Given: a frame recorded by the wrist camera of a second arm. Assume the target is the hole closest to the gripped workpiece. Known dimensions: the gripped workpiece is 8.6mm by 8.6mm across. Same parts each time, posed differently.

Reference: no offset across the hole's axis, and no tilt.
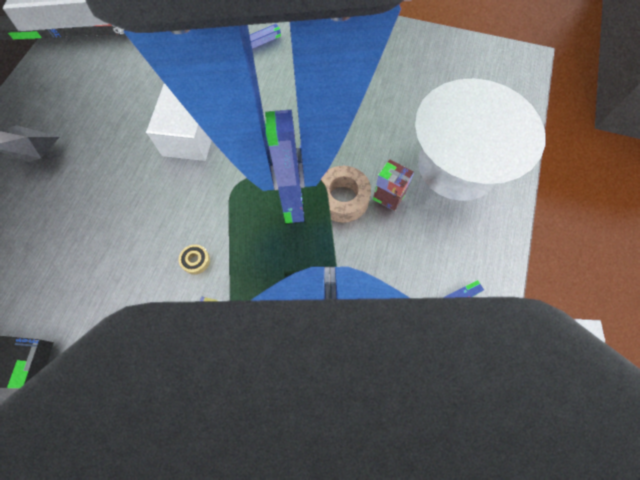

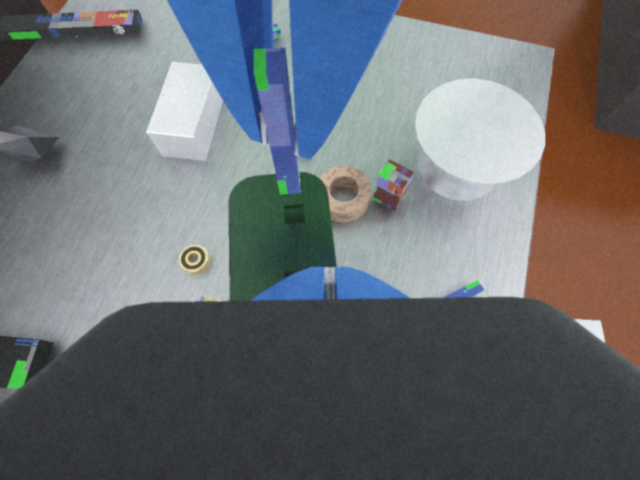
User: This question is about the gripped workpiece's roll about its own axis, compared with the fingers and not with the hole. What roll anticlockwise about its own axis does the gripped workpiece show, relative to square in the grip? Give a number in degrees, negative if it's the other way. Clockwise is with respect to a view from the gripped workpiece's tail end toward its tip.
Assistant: 25.5
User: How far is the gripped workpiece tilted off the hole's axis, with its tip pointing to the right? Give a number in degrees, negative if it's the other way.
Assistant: 0.0
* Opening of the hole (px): [294, 214]
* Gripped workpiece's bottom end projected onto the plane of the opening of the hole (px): [293, 206]
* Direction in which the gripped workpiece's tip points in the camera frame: [0.01, 0.38, 0.93]

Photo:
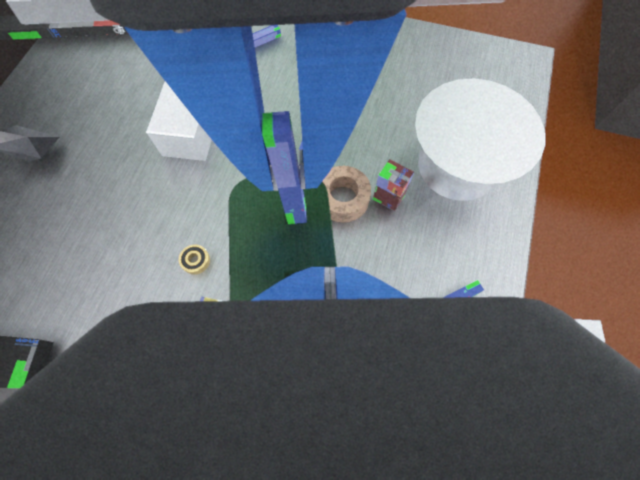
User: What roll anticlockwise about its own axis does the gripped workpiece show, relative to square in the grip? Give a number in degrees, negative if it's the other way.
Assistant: 0.0
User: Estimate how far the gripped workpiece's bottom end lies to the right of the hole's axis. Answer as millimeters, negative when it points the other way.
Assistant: 1.2
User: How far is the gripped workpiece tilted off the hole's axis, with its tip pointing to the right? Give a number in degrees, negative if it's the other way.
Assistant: 2.0
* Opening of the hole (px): [294, 214]
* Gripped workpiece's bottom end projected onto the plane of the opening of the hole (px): [297, 215]
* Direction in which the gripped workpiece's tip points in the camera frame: [0.04, 0.37, 0.93]

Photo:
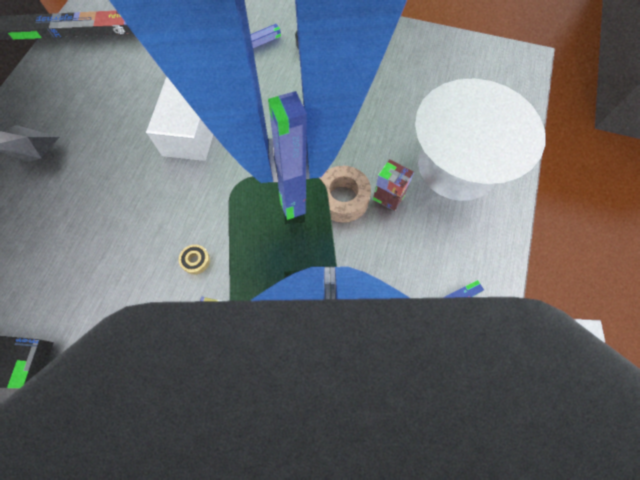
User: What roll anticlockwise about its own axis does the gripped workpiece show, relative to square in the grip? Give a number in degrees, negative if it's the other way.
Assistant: 15.8
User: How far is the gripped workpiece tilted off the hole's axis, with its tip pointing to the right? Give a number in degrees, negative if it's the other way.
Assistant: -2.6
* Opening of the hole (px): [294, 214]
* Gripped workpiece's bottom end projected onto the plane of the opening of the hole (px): [294, 219]
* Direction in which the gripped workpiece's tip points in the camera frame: [-0.04, 0.36, 0.93]

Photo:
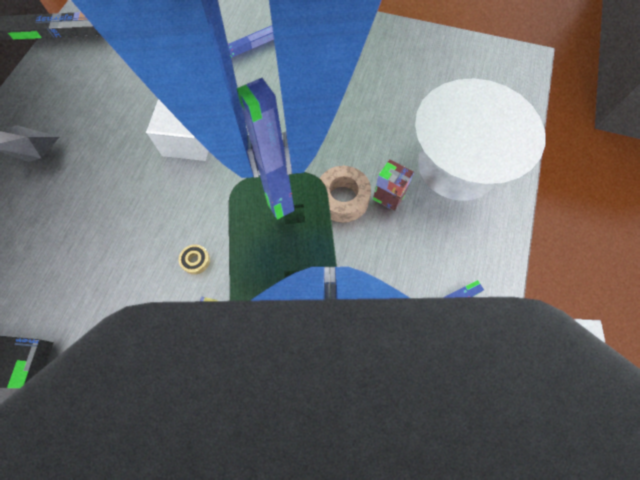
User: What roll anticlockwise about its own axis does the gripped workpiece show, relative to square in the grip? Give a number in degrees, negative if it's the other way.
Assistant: 24.9
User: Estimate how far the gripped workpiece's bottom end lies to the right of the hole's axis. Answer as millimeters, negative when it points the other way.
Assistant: -5.3
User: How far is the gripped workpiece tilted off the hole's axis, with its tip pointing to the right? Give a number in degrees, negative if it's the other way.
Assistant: 0.0
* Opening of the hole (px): [294, 214]
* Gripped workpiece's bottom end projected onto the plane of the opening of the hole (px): [283, 217]
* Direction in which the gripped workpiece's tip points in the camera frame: [0.02, 0.44, 0.90]

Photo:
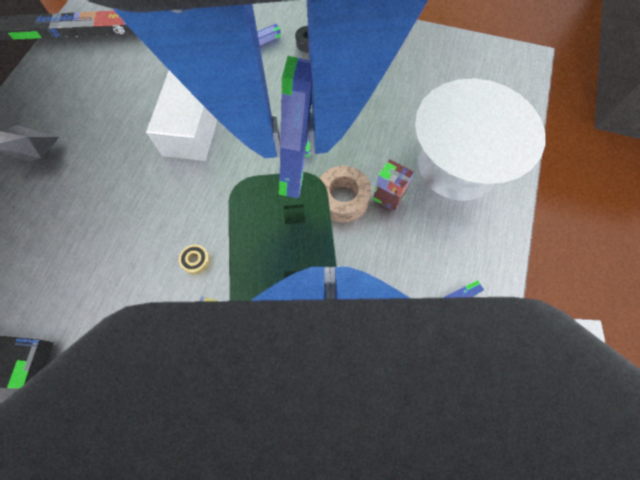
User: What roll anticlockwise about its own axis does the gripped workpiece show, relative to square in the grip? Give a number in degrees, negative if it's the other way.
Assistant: -15.0
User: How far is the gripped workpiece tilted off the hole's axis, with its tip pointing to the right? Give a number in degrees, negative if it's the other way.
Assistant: -6.8
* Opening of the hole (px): [294, 214]
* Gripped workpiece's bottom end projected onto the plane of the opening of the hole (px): [293, 203]
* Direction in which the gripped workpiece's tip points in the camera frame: [-0.11, 0.40, 0.91]

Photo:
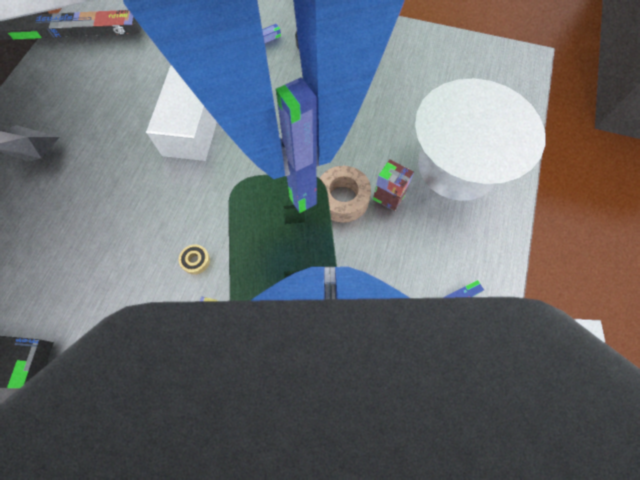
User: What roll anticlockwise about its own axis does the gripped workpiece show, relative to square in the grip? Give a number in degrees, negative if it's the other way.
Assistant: 12.4
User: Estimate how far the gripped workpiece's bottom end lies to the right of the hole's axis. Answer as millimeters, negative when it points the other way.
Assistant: 4.8
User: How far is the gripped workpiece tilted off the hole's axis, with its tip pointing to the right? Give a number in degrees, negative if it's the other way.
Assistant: -1.0
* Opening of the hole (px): [294, 214]
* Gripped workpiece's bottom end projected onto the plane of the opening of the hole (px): [304, 212]
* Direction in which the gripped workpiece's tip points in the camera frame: [-0.01, 0.38, 0.93]

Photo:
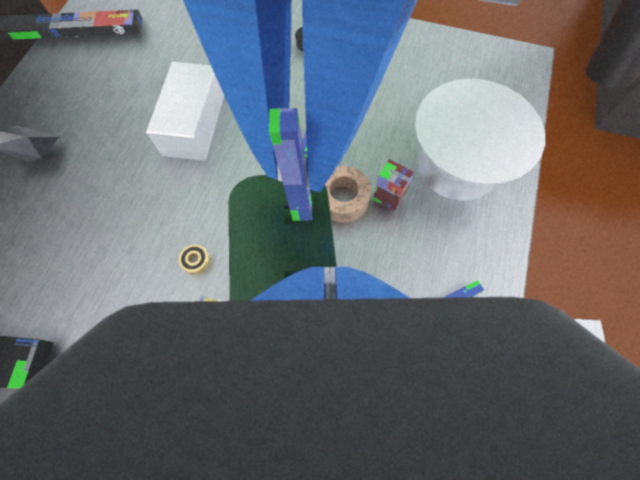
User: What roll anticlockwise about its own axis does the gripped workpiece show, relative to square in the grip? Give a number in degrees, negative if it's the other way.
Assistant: 22.8
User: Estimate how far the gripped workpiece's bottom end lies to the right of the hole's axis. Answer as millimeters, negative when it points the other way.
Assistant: 3.9
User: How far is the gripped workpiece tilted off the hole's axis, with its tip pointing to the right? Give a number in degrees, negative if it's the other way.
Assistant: 2.2
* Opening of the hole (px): [294, 214]
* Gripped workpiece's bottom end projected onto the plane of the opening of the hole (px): [302, 214]
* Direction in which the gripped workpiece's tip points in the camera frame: [0.05, 0.36, 0.93]
